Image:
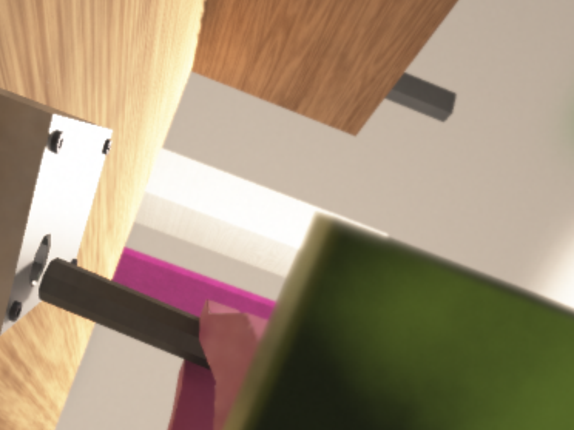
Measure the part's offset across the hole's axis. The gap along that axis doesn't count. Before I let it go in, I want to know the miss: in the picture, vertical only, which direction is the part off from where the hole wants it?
Down

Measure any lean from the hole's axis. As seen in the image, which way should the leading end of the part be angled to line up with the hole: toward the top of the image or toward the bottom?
bottom

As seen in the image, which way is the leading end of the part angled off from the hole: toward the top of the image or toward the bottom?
top
